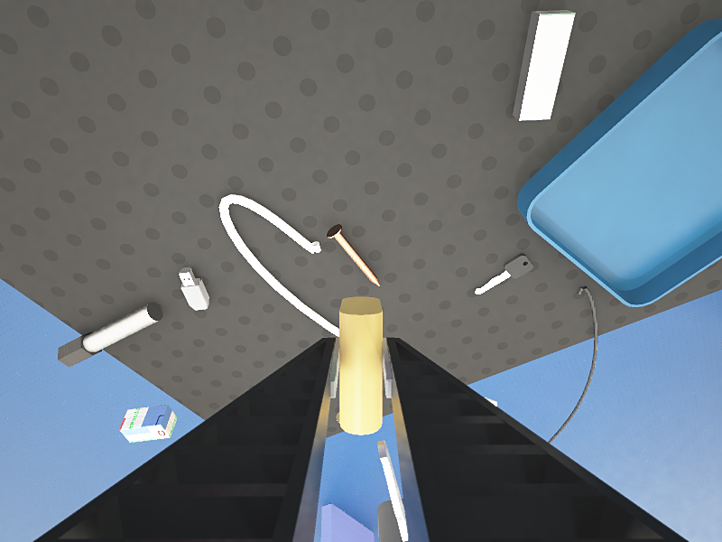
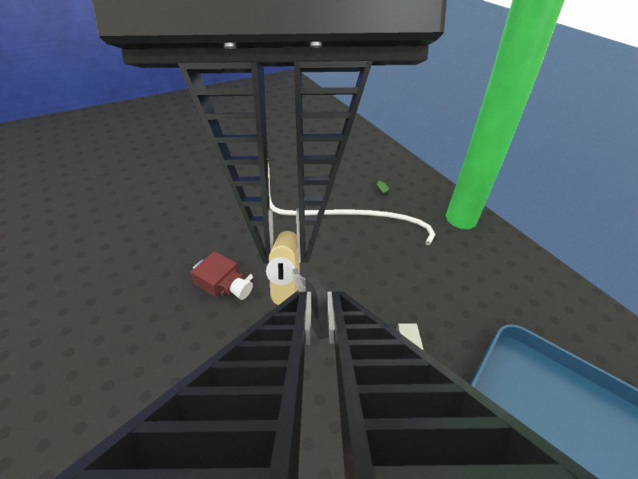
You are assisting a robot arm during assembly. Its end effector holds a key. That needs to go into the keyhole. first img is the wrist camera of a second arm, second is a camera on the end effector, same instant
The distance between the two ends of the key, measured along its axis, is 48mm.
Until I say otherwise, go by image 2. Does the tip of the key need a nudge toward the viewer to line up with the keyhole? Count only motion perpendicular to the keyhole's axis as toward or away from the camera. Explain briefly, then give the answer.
Image 2: tip at (294, 273), keyhole at (280, 271)
Image 1: tip at (380, 442), keyhole at (358, 416)
Let g be the gap along the axis, d the offset away from image 2's camera, and s the offset to the right in image 2
s ≈ 6.2 mm
In image 2 it looks -0.8 mm out along the axis: 0.32 g + 0.95 d - 0.05 s = -0.8
In image 1 it looks 7.6 mm out along the axis: 0.91 g - 0.41 d - 0.11 s = 7.6
Solving: g = 7.7 mm, d = -3.1 mm
Answer: No
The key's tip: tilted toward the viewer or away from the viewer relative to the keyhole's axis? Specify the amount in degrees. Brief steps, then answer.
Tip at (294, 273)
30 mm back along its center line: (310, 297)
If it were straight, that would be at (289, 299)
The difference has a component of 5.5 px toward the viewer
At about 2.54 px/mm, that's 5.5 / 2.54 = 2.2 mm
Its back end leans asin(2.2 / 30) = 4° that way, so its tip points away from the viewer
Answer: 4 degrees away
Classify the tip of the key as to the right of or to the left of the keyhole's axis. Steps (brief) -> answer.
Tip at (294, 273), keyhole at (280, 271)
Gap along the axis ≈ 7.7 mm
Pushed straight in, it lands at (295, 268)
Its miss has a component of 13.3 px to the right
Scale that way ≈ 2.15 px/mm
Offset = 13.3 / 2.15 = 6.2 mm
Answer: Right
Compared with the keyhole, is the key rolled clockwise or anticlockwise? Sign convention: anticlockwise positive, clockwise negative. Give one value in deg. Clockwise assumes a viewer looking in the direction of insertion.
3
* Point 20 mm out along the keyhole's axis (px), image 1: (358, 478)
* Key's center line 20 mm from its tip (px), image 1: (397, 502)
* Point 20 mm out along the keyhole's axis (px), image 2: (276, 286)
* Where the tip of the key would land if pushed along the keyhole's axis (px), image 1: (381, 418)
